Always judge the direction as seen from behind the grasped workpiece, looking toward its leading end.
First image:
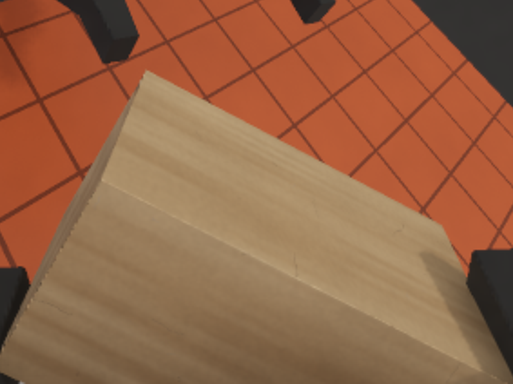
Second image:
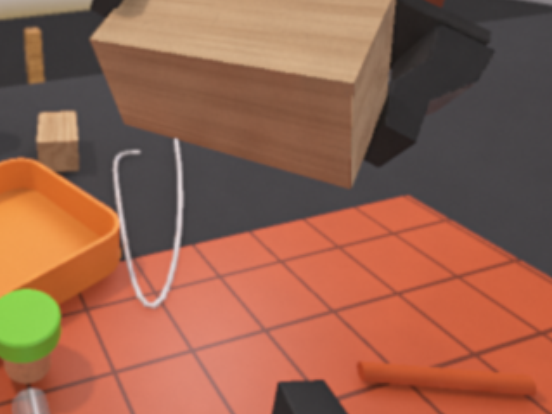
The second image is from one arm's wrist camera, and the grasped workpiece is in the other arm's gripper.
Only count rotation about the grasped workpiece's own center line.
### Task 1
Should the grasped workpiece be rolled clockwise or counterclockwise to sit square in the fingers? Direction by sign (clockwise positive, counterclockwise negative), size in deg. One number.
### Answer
-32
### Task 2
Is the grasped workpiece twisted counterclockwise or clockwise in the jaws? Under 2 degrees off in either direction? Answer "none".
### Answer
Clockwise
